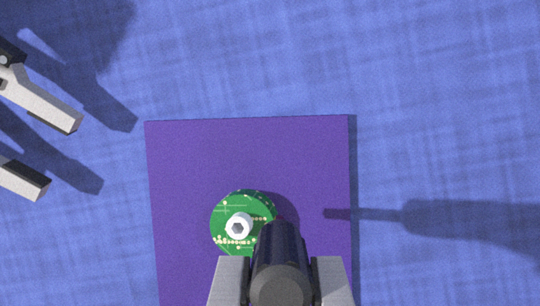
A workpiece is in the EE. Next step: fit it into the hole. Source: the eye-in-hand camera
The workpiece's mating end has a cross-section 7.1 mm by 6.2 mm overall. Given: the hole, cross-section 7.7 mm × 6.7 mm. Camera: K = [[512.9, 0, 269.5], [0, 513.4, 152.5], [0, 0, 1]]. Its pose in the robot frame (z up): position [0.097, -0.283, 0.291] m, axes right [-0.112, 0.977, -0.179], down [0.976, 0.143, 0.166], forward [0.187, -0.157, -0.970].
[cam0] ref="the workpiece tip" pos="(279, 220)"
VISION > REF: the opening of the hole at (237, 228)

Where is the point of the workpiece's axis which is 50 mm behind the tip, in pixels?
(279, 246)
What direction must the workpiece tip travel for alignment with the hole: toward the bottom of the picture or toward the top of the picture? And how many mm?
Down, 6.3 mm
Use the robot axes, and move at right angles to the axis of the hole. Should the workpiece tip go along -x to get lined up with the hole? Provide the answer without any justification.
No
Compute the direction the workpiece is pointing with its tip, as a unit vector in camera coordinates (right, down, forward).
[0.01, -0.10, 1.00]
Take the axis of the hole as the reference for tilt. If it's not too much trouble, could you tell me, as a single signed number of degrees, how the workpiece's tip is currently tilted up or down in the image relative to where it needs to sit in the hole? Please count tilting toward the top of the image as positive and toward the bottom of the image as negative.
-4°
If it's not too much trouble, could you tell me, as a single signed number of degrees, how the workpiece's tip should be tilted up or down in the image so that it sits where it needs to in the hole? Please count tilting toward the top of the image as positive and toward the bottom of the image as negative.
+4°
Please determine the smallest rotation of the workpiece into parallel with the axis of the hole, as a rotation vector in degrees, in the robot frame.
[9, 5, 0]
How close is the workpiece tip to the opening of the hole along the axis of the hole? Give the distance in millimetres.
2.2 mm
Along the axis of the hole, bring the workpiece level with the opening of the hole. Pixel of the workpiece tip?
(279, 219)
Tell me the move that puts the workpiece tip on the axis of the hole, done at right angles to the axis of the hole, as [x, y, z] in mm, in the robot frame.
[8.9, -22.4, 0.0]
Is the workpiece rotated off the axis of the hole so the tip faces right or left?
Left
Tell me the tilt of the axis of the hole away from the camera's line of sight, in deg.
23°
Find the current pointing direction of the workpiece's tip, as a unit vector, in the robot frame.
[0.09, -0.16, -0.98]
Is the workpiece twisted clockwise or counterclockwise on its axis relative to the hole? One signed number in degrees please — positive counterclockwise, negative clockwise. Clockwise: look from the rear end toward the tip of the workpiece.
-3
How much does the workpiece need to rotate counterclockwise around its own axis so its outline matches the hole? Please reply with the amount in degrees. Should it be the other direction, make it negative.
3
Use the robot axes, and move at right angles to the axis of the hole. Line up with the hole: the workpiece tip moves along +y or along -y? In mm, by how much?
-y, 22.4 mm
